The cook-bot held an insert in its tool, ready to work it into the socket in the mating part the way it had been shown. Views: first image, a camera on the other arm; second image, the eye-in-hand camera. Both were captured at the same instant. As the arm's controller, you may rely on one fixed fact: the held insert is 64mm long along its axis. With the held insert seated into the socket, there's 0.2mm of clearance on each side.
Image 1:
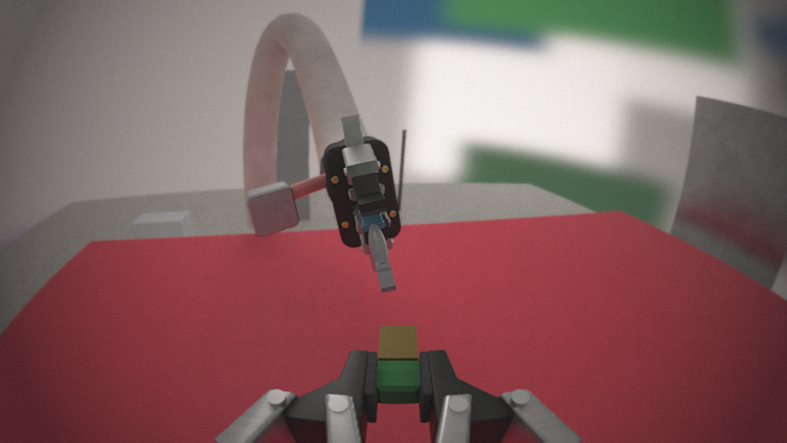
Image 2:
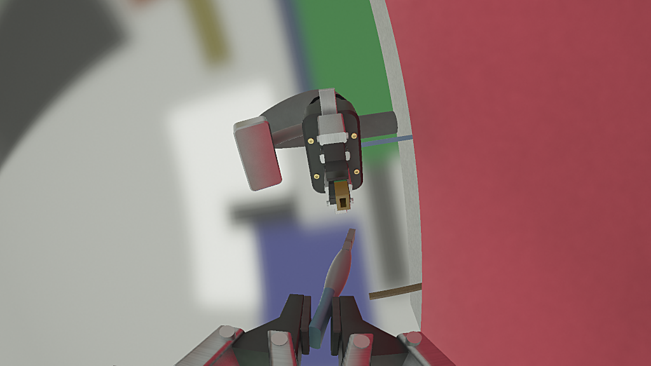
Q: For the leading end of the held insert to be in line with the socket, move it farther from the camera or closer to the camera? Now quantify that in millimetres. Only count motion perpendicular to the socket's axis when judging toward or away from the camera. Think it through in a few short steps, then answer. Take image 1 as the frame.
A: Image 1: leading end at [388, 289], socket at [398, 334]
Image 2: leading end at [352, 233], socket at [343, 203]
Let g be the gap along the axis, d the offset away from image 1's camera, and s the offset to the right in image 1
s ≈ -4.2 mm
In image 1 it looks 19.9 mm out along the axis: 0.67 g - 0.75 d - 0.02 s = 19.9
In image 2 it looks 2.3 mm across the axis (right is positive): 1.0 d = 2.3
Solving: g = 32.2 mm, d = 2.3 mm
Final answer: 2.3 mm closer

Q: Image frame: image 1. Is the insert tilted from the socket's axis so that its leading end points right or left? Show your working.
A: Leading end at [388, 289]
50 mm back along its center line: [372, 223]
If it were straight, that would be at [391, 242]
The difference has a component of 18.6 px left
At about 1.73 px/mm, that's 18.6 / 1.73 = 10.8 mm
Its rear end leans asin(10.8 / 50) = 12° that way, so its leading end points right
Final answer: Right

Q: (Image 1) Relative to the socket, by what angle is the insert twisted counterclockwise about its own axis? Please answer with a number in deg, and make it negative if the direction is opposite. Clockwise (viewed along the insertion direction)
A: -7

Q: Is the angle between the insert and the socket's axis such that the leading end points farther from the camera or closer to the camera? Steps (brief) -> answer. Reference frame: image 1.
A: Leading end at [388, 289]
50 mm back along its center line: [372, 223]
If it were straight, that would be at [391, 242]
The difference has a component of 21.2 px closer to the camera
At about 1.6 px/mm, that's 21.2 / 1.6 = 13.2 mm
Its rear end leans asin(13.2 / 50) = 15° that way, so its leading end points farther from the camera
Final answer: Farther
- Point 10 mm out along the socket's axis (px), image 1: [398, 316]
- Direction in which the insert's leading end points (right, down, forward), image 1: [0.21, 0.57, -0.79]
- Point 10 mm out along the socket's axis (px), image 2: [344, 213]
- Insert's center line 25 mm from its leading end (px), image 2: [341, 264]
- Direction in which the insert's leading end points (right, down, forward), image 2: [0.26, -0.35, 0.90]
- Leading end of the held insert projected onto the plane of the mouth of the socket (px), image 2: [346, 197]
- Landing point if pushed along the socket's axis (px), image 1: [386, 338]

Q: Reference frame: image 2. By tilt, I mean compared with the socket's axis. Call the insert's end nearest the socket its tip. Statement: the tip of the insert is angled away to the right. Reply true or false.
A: true

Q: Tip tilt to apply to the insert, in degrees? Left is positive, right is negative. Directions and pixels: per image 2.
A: +15°
